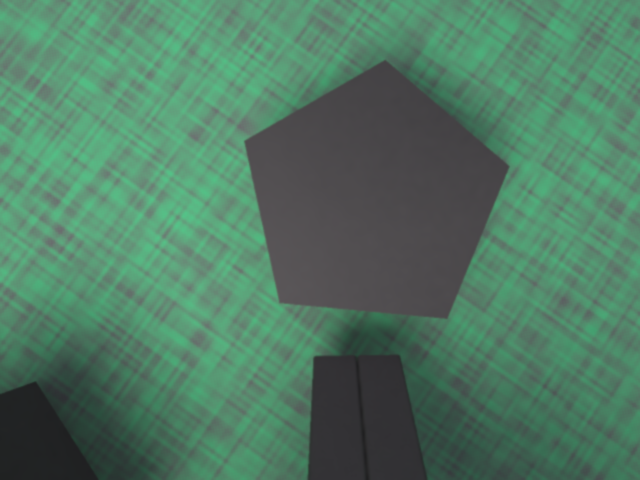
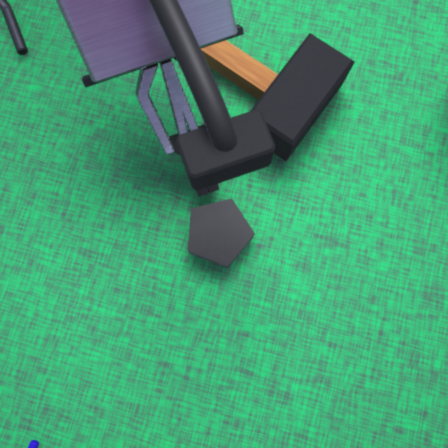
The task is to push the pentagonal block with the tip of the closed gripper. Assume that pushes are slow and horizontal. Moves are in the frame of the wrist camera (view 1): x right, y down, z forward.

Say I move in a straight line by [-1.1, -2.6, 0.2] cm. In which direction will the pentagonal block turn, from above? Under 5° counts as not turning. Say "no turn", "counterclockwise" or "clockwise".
clockwise

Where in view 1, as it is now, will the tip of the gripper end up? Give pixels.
[309, 266]

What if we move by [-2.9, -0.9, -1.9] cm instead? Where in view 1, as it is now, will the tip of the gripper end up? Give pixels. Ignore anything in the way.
[216, 357]

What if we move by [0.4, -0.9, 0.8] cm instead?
[370, 334]

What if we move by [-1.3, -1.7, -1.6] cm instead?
[298, 316]
